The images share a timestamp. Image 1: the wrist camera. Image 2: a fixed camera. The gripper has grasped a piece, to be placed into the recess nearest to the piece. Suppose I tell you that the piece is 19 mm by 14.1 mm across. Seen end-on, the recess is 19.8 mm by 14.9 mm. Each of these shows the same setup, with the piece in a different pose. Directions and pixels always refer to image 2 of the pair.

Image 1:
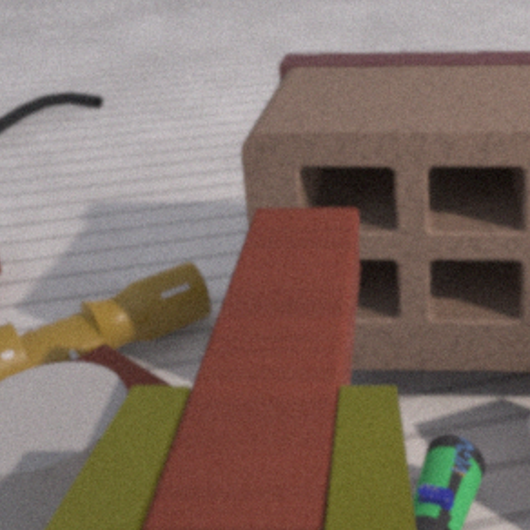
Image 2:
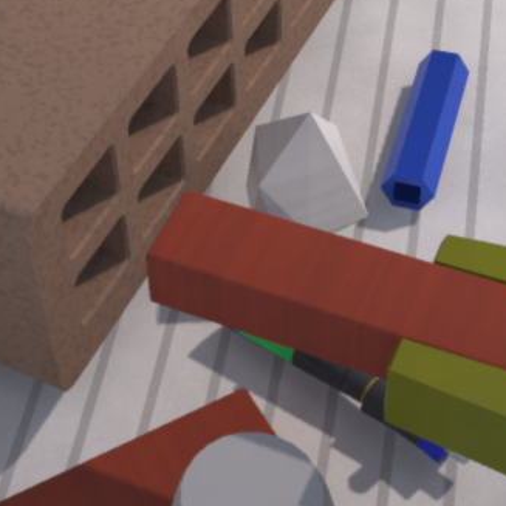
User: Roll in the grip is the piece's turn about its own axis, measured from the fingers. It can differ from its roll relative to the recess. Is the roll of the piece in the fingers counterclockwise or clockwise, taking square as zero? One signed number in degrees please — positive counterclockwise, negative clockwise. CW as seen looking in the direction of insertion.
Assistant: 0
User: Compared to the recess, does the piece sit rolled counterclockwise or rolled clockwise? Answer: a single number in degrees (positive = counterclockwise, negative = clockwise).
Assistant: -2
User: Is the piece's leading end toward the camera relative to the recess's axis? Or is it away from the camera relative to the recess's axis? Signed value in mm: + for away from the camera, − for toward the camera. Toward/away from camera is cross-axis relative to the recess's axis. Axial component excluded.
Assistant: -4.5
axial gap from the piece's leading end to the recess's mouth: 20.4 mm

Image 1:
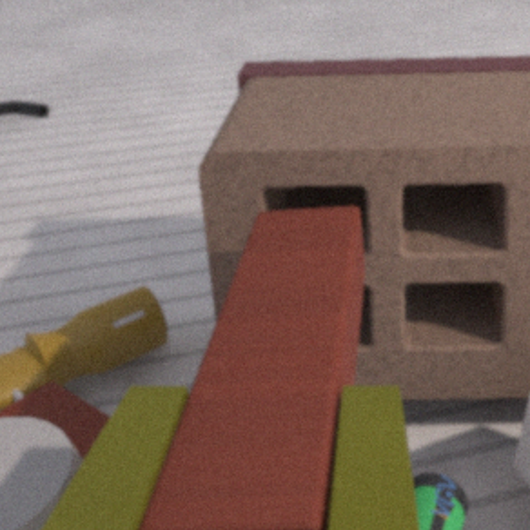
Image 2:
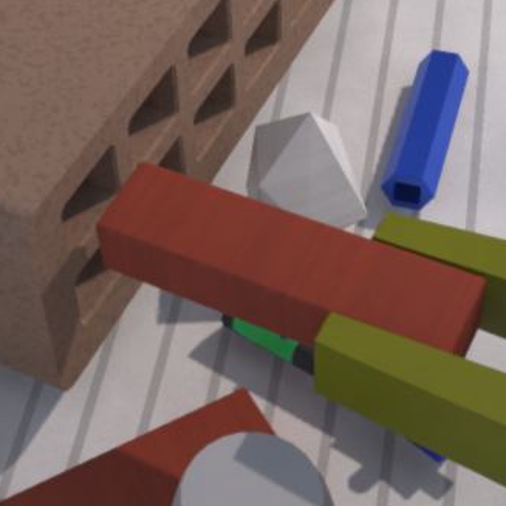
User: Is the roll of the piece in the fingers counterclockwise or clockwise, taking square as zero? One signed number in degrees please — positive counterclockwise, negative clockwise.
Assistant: 4
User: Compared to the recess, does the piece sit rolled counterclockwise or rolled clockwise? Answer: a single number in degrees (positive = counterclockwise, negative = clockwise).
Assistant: 3
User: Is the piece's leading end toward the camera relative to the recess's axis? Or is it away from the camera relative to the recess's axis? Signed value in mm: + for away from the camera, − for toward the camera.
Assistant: 0.0
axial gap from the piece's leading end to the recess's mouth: 7.2 mm

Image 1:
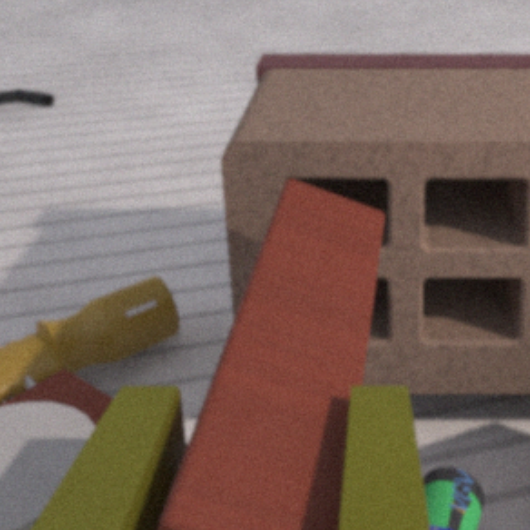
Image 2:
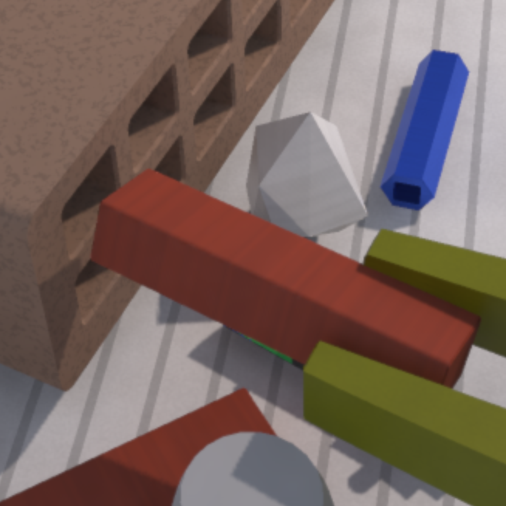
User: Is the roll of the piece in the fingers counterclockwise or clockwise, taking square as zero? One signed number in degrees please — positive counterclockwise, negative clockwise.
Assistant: -21
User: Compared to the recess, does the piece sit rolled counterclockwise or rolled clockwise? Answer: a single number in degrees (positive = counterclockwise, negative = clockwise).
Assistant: -21
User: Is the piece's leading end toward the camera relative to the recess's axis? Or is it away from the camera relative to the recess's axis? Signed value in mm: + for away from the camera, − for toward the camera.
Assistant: -2.6
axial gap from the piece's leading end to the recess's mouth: 7.5 mm

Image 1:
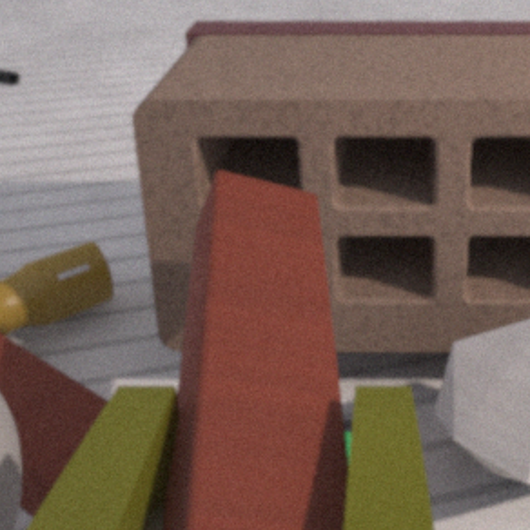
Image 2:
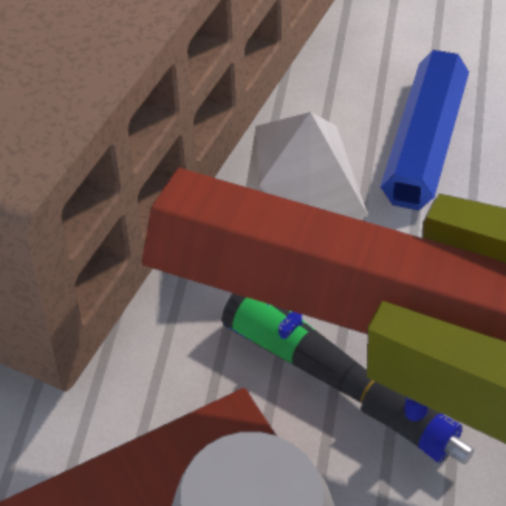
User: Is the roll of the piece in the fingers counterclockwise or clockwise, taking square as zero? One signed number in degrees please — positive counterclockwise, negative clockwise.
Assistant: -22
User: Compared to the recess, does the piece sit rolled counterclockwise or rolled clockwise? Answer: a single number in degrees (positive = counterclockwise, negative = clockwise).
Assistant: -21
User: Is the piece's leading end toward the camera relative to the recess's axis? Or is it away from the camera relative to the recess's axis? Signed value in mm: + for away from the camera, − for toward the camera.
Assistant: 3.3
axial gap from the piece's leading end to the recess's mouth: 13.5 mm
